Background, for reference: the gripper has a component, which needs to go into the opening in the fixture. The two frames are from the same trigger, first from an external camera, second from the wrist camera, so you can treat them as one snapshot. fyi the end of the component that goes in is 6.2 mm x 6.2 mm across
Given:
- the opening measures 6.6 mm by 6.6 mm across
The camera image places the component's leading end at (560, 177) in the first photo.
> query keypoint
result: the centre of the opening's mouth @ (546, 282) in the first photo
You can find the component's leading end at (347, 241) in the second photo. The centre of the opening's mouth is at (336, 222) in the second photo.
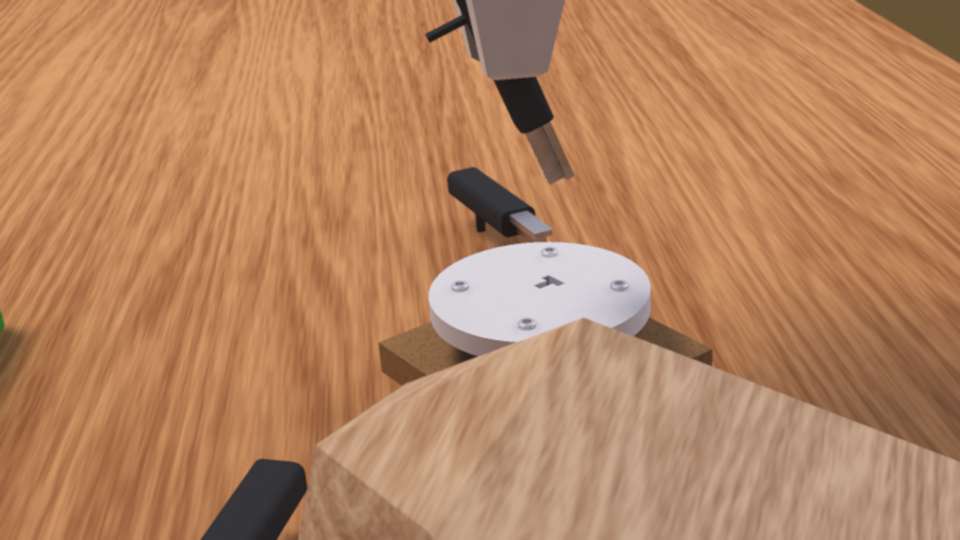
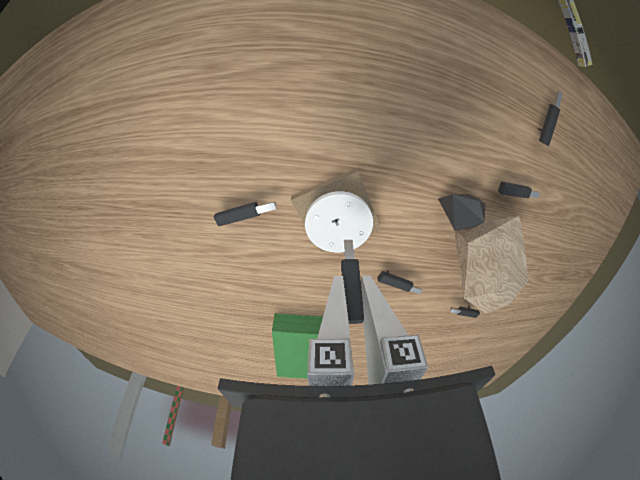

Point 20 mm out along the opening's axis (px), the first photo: (543, 210)
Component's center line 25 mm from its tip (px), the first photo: (518, 88)
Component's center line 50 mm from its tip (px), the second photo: (353, 310)
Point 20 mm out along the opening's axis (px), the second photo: (338, 236)
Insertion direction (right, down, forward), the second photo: [-0.02, -0.59, 0.81]
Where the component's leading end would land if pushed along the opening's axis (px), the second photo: (344, 219)
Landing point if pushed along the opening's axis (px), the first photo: (564, 291)

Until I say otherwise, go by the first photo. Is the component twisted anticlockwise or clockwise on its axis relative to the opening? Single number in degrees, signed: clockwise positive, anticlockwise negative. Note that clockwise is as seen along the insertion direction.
24.5

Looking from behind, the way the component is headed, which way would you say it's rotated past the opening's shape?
Clockwise.

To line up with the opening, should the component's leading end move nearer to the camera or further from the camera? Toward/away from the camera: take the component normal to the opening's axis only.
Further

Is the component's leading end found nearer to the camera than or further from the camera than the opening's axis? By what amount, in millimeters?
Nearer, 5 mm

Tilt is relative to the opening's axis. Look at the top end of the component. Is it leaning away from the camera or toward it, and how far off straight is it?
Toward the camera, 5.9 degrees

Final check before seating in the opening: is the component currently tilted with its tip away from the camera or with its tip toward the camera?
It is tilted with its tip 5.9° away from the camera.

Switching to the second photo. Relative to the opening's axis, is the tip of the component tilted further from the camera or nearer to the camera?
Nearer
